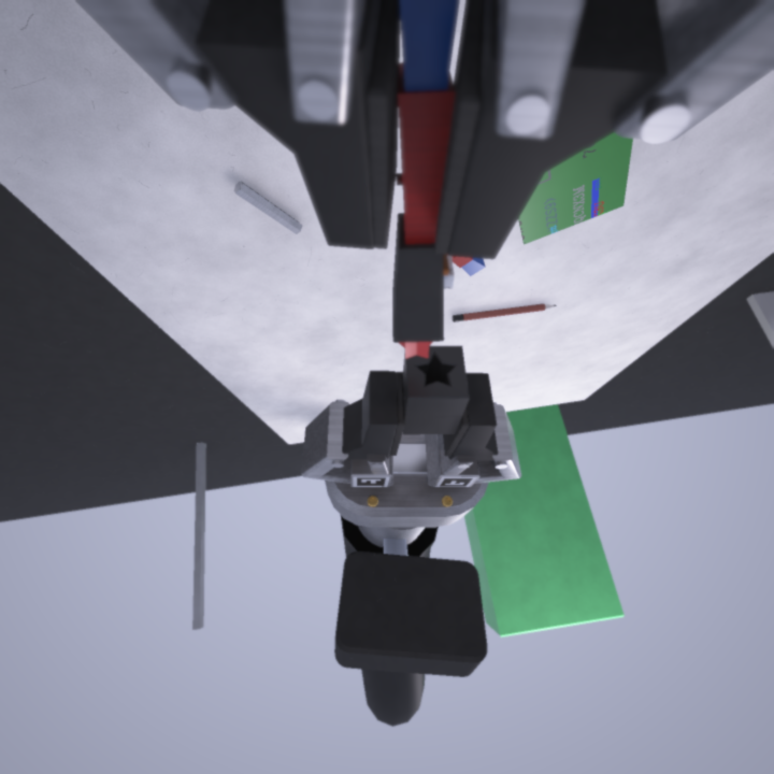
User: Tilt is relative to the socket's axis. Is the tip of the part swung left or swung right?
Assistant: It's swung right.
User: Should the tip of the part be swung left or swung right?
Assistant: It should be swung left.
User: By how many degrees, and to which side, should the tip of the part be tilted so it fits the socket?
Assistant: 4° to the left
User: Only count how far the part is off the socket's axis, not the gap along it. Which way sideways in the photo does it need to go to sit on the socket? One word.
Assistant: right
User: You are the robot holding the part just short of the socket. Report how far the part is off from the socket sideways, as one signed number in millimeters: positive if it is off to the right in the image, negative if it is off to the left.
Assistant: -7.0 mm
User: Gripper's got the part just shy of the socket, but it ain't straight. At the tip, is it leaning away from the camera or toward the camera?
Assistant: Toward
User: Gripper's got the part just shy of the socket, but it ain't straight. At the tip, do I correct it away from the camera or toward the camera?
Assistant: Away
